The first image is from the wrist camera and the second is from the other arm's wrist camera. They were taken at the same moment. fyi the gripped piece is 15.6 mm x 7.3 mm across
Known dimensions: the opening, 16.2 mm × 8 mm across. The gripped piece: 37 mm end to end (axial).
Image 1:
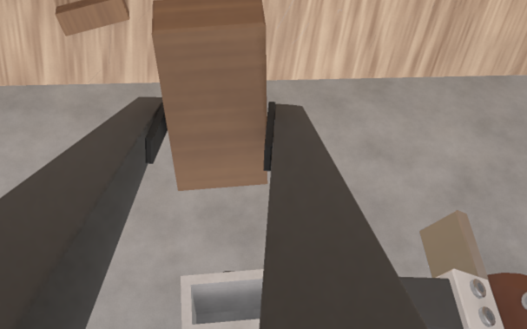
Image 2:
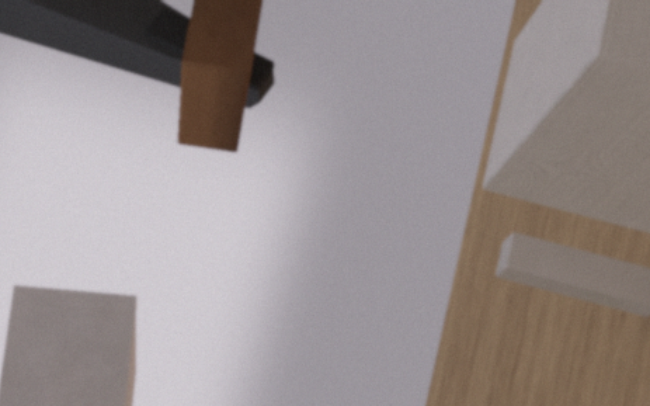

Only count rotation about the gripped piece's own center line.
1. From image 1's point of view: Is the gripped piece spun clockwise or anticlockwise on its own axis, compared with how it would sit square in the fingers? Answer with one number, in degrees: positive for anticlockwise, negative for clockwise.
+9
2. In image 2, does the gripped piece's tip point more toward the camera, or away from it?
toward
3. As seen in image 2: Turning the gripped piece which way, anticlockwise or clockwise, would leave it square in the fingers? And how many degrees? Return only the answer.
anticlockwise, 9 degrees
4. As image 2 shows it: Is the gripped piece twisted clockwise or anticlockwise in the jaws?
clockwise
